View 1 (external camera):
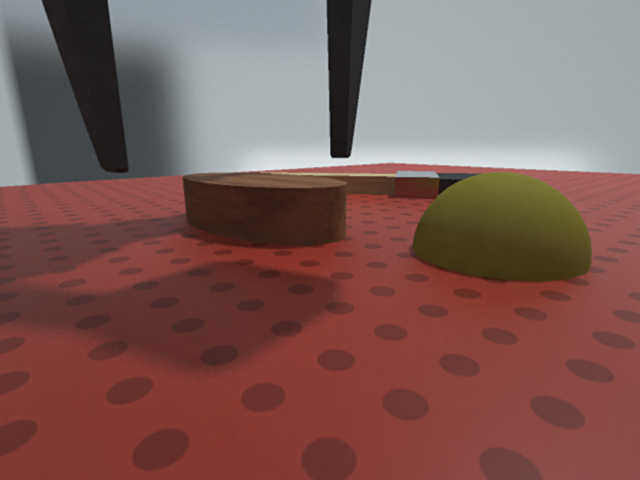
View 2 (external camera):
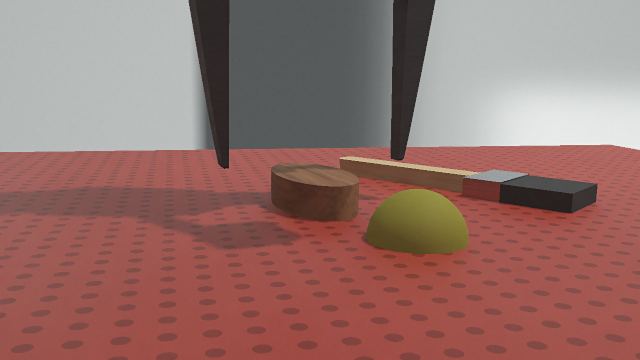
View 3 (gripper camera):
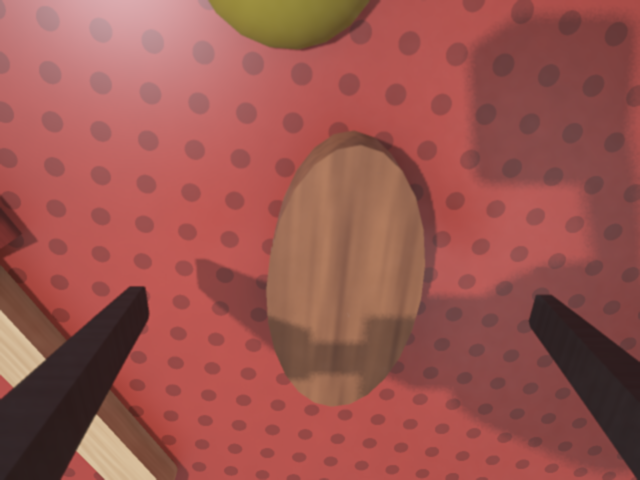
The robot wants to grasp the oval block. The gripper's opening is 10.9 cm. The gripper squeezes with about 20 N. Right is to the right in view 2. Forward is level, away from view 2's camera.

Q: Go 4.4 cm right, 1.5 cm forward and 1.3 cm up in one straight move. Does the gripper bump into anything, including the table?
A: No.
